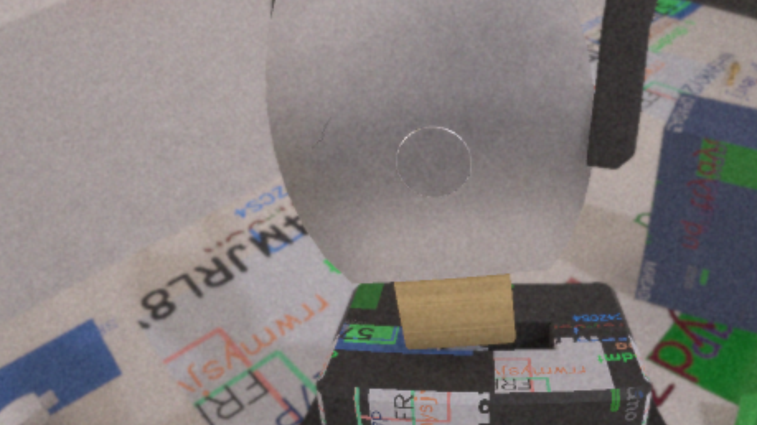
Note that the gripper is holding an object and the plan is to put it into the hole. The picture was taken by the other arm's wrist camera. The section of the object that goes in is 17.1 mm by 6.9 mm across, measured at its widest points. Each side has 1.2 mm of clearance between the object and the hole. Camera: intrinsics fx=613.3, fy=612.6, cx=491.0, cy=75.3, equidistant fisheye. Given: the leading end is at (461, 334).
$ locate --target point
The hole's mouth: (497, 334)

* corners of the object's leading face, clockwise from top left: (412, 325), (510, 318), (513, 342), (409, 349)
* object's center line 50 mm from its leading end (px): (424, 22)
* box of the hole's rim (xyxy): [439, 319, 555, 348]
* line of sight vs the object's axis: 53 degrees
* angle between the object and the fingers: 13 degrees
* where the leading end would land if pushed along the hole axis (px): (461, 356)
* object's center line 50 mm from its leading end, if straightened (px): (459, 17)
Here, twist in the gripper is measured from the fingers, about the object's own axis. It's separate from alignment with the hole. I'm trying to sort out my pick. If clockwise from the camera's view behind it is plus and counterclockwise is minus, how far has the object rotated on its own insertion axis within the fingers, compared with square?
-21°
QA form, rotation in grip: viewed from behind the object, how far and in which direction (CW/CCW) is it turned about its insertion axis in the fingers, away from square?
21° CCW
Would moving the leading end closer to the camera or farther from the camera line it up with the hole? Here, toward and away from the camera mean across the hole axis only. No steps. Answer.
farther
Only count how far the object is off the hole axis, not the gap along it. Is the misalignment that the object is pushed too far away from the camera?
No
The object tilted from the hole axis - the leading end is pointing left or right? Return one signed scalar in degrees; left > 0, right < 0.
-5
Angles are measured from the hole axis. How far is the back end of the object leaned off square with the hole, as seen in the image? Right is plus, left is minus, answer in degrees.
-5°
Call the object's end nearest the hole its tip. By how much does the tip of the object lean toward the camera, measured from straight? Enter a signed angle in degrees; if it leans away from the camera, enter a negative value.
-4°
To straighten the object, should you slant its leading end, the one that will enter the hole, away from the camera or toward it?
toward
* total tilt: 7 degrees
